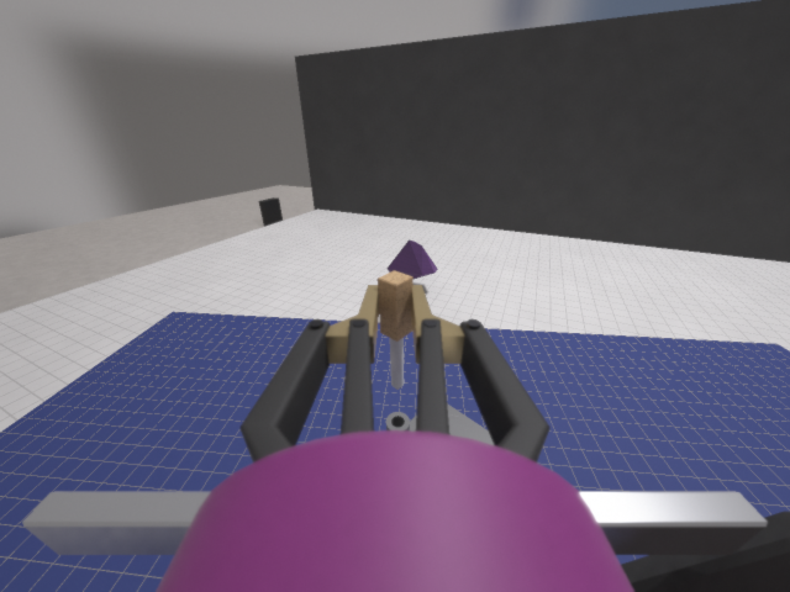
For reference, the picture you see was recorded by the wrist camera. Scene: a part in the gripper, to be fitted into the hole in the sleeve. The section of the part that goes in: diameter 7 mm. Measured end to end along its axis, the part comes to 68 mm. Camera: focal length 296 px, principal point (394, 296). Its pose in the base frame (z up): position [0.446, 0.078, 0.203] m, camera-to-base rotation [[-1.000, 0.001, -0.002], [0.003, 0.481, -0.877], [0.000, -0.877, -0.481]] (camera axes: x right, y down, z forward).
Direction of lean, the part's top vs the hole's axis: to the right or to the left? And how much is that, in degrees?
Left, 1 degree
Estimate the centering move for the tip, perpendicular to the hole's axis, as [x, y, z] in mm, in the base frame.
[0.0, 11.7, 0.0]
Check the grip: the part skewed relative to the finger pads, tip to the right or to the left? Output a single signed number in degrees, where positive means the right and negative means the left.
1
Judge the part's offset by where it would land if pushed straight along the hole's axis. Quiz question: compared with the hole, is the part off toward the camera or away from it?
Away from it
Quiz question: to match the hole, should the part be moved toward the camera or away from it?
Toward it
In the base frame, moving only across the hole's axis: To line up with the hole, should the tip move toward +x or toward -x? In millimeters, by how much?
0 mm
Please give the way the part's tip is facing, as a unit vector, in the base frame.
[-0.02, 0.00, -1.00]
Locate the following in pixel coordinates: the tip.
(397, 388)
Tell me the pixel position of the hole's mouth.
(397, 421)
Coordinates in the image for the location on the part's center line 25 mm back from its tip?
(396, 353)
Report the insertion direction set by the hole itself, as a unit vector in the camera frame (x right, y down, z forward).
[0.00, 0.88, 0.48]
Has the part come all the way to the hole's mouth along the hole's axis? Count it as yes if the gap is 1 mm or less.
No
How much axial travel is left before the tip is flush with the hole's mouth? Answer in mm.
12 mm
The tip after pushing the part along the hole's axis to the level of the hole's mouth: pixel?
(397, 404)
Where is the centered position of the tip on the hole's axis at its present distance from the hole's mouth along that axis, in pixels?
(398, 405)
